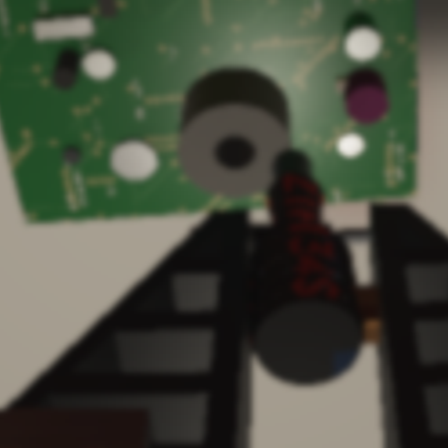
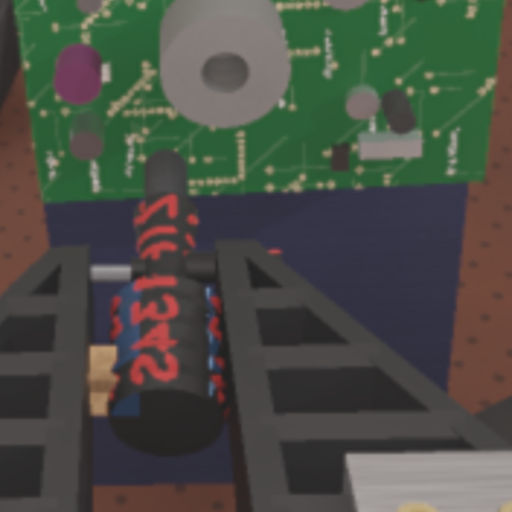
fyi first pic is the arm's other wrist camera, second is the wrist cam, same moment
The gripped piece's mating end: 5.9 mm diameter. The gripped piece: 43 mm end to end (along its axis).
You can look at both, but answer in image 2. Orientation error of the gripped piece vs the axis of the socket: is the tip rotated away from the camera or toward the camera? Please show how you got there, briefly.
If it were straight, the gripped piece would be seen about 34° from end-on
It's seen about 41° from end-on
Its rear end leans 41 - 34 = 7° away from the camera, so its tip points toward the camera
So: toward
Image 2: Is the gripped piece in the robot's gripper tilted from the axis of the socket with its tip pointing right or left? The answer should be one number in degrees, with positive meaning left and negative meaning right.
-1
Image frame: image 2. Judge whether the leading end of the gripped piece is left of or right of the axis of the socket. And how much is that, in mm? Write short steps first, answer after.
Tip at (165, 161), socket at (225, 73)
Gap along the axis ≈ 12.3 mm
Pushed straight in, it lands at (164, 115)
Its miss has a component of 63.8 px left
Scale that way ≈ 7.01 px/mm
Offset = 63.8 / 7.01 = 9.1 mm
So: left, 9.1 mm
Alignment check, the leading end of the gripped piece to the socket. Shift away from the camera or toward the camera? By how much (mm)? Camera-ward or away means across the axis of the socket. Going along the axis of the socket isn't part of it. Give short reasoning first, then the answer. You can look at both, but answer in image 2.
Image 2: tip at (165, 161), socket at (225, 73)
Image 1: tip at (291, 162), socket at (234, 152)
Let g be the gap along the axis, d the offset away from image 2's camera, and s the offset to the right in image 2
s ≈ -9.1 mm
In image 2 it looks 11.0 mm out along the axis: 0.49 g + 0.87 d + 0.05 s = 11.0
In image 1 it looks 1.2 mm out along the axis: 0.58 g - 0.81 d + 0.1 s = 1.2
Solving: g = 12.3 mm, d = 6.2 mm
So: toward, 6.2 mm
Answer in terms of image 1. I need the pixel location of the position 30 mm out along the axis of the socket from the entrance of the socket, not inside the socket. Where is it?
(233, 280)
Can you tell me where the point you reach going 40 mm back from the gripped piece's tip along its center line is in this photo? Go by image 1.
(306, 328)
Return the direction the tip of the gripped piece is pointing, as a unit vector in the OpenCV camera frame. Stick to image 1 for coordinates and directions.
[0.04, -0.43, 0.90]
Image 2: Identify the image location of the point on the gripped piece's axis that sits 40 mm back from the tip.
(166, 400)
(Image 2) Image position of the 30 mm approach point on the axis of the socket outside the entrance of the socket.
(240, 195)
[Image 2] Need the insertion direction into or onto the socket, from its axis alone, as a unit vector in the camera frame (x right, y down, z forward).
[0.09, -0.54, 0.84]
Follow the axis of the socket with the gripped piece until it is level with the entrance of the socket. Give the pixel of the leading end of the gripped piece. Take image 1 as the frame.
(288, 115)
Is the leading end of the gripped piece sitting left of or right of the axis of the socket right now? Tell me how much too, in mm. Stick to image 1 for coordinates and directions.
right, 8.5 mm
